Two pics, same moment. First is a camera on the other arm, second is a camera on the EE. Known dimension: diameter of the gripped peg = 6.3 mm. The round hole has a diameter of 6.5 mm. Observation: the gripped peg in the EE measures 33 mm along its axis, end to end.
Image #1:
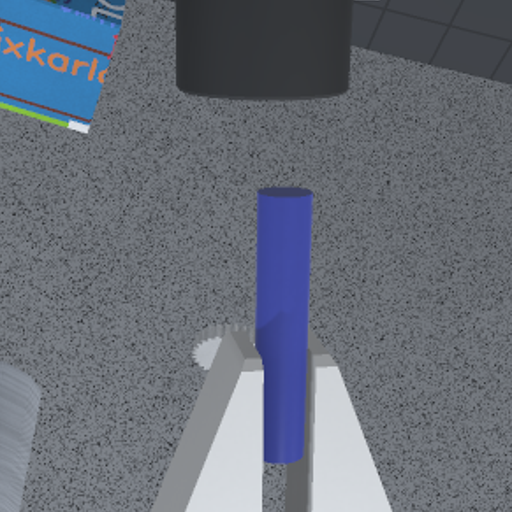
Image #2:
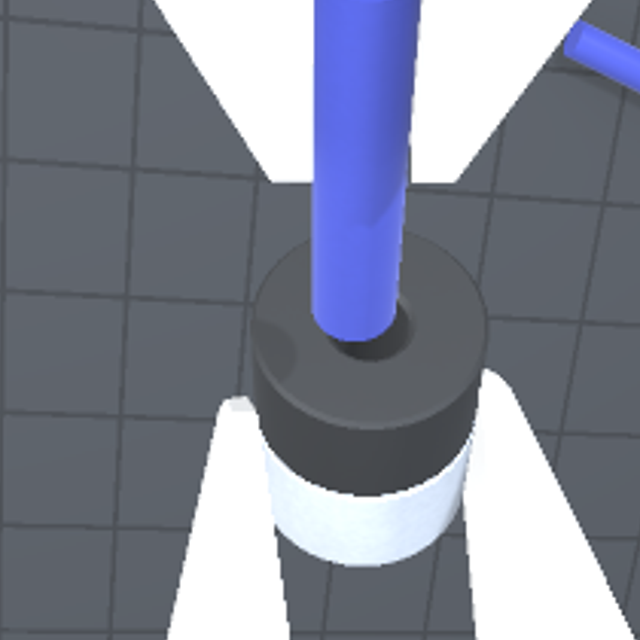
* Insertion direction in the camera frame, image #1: [0.01, -0.91, -0.42]
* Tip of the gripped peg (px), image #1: [285, 191]
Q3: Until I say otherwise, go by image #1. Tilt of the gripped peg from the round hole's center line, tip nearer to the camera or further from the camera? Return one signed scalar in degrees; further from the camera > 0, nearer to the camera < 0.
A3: 1
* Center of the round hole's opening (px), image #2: [370, 322]
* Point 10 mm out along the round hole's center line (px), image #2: [374, 242]
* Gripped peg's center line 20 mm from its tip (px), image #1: [281, 358]
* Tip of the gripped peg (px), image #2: [354, 305]
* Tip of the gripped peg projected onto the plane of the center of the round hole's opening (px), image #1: [287, 96]
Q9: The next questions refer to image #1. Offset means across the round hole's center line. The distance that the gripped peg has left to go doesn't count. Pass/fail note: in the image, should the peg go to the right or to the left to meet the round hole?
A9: To the left
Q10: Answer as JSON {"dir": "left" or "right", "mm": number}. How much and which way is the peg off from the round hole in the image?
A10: {"dir": "right", "mm": 3}
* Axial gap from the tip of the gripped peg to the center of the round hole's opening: 10 mm
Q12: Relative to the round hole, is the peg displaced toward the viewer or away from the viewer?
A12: Toward the viewer
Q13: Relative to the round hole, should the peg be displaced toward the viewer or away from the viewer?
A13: Away from the viewer
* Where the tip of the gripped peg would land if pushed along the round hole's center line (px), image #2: [350, 385]
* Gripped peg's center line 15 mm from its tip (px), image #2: [360, 168]
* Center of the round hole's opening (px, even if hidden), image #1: [262, 90]
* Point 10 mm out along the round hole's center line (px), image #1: [260, 178]
